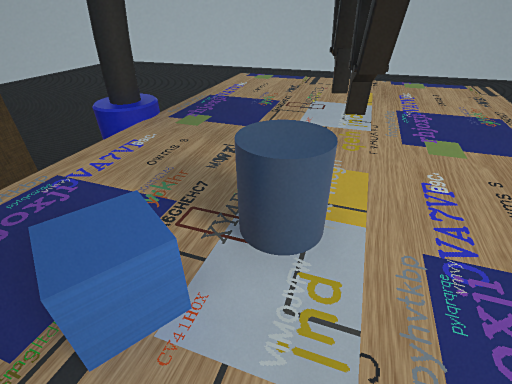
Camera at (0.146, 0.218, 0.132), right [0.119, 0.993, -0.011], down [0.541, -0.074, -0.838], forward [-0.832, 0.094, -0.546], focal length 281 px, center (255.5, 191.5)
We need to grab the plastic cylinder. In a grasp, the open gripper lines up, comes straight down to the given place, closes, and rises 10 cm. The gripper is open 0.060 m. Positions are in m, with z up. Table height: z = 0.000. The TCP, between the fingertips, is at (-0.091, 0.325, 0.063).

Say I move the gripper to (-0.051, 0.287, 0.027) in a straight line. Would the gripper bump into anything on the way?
Yes.
